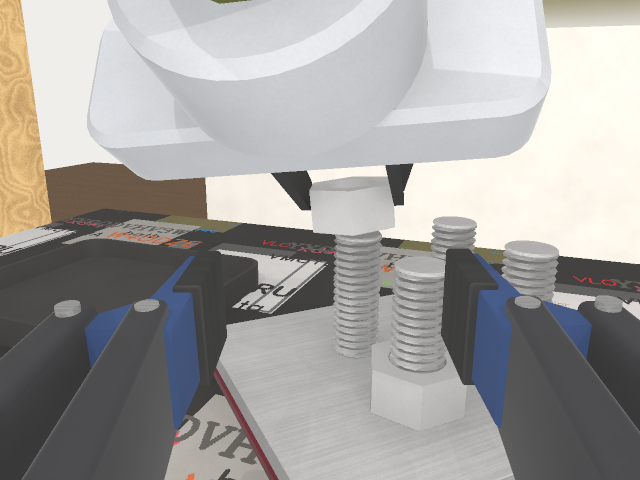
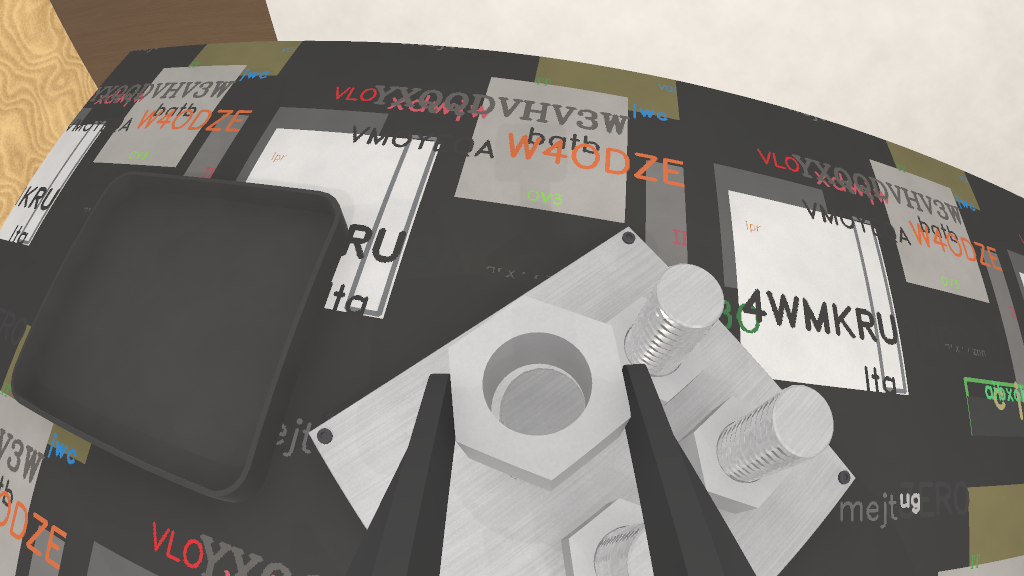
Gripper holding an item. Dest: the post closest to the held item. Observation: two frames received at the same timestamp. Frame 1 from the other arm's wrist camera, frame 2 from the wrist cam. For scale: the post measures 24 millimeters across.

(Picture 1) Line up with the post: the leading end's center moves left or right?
Right
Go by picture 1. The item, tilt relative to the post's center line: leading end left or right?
Right
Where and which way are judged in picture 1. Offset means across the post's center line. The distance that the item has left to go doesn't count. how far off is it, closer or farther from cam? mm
closer, 1.0 mm
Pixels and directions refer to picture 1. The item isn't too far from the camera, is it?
No, it isn't.
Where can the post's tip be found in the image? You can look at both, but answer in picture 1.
(358, 232)
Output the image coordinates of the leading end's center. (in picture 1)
(354, 224)
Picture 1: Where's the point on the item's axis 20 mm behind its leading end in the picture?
(351, 184)
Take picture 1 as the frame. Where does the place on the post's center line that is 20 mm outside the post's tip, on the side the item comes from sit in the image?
(359, 192)
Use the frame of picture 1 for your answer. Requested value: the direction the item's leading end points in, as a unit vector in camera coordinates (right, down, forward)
[0.09, 0.96, 0.26]
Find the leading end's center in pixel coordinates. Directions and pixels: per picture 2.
(538, 407)
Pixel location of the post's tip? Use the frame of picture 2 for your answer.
(544, 407)
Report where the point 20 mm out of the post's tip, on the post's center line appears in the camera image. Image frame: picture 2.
(552, 383)
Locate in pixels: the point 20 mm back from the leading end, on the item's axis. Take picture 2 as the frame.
(537, 382)
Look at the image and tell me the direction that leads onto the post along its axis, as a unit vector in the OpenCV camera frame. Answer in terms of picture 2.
[-0.04, 0.49, 0.87]
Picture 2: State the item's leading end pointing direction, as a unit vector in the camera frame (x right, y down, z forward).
[0.06, 0.49, 0.87]
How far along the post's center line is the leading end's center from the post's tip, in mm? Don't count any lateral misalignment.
4.4 mm
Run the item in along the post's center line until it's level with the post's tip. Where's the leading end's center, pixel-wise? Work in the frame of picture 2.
(537, 412)
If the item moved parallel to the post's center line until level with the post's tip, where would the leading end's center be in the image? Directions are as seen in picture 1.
(354, 233)
